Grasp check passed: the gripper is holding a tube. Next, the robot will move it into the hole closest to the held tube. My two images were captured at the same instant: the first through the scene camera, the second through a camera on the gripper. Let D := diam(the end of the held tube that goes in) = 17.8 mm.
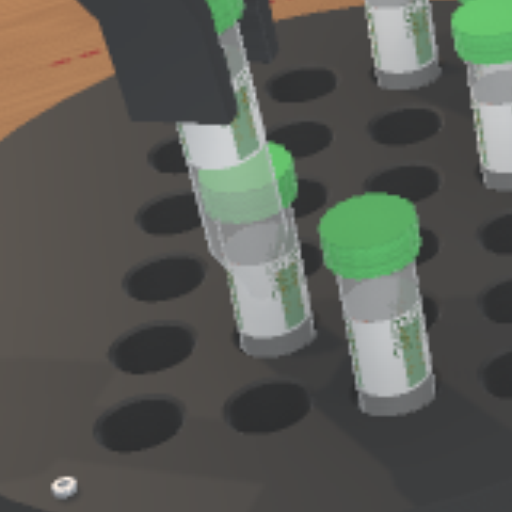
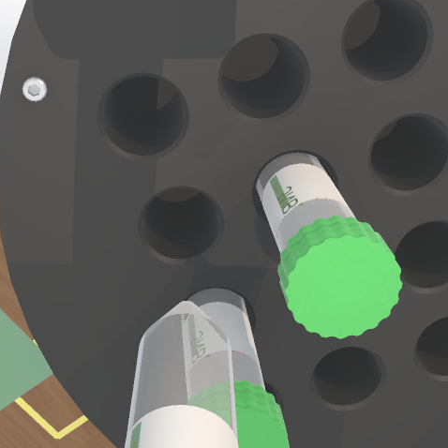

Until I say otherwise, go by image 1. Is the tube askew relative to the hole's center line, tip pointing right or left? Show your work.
Tip at (262, 293)
30 mm back along its center line: (236, 189)
If it were straight, that would be at (241, 183)
The difference has a component of 6.0 px left
At about 4.59 px/mm, that's 6.0 / 4.59 = 1.3 mm
Its rear end leans asin(1.3 / 30) = 2° that way, so its tip points right
=> Right
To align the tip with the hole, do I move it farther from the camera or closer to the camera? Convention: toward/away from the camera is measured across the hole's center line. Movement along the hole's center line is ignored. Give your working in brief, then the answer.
Image 1: tip at (262, 293), hole at (268, 404)
Image 2: tip at (186, 309), hole at (181, 226)
Let g be the gap along the axis, d the offset away from image 1's camera, and s the offset to the right in image 1
s ≈ 3.5 mm
In image 1 it looks 25.0 mm out along the axis: 0.81 g + 0.59 d = 25.0
In image 2 it looks -0.7 mm across the axis (right is positive): 0.93 d + 0.38 s = -0.7
Solving: g = 32.5 mm, d = -2.2 mm
=> Farther
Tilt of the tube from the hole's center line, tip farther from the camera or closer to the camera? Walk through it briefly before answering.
If it were straight, the tube would be seen about 56° from end-on
It's seen about 53° from end-on
Its rear end leans 56 - 53 = 3° closer to the camera, so its tip points farther from the camera
=> Farther
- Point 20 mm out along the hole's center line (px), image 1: (255, 335)
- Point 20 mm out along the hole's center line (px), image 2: (185, 264)
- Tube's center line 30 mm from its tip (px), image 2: (183, 401)
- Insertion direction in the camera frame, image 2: [-0.06, -0.35, 0.93]
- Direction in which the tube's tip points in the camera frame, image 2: [0.01, -0.34, 0.94]
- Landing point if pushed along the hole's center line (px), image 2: (179, 240)
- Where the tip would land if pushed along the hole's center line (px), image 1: (284, 406)
